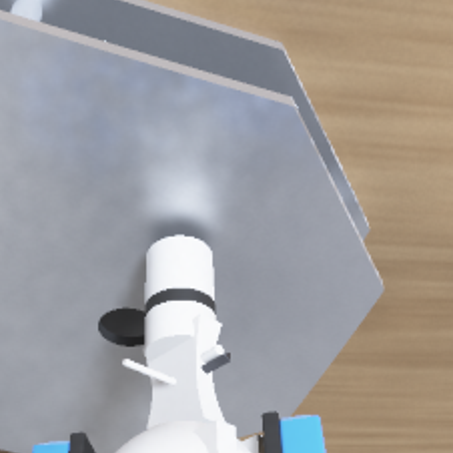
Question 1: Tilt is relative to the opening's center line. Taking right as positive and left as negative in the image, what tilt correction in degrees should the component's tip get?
2°
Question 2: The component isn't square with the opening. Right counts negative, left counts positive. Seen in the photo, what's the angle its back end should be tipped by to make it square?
2°
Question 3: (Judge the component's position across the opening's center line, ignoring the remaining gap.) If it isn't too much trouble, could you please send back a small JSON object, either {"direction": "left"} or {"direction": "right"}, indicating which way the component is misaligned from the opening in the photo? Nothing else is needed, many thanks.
{"direction": "right"}
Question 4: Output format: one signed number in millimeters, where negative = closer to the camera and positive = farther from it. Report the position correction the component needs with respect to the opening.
21.8
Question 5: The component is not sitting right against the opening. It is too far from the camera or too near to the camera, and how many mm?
Too near to the camera, by 21.8 mm.
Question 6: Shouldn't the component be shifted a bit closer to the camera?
No
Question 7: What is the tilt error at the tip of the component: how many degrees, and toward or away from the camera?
8° toward the camera
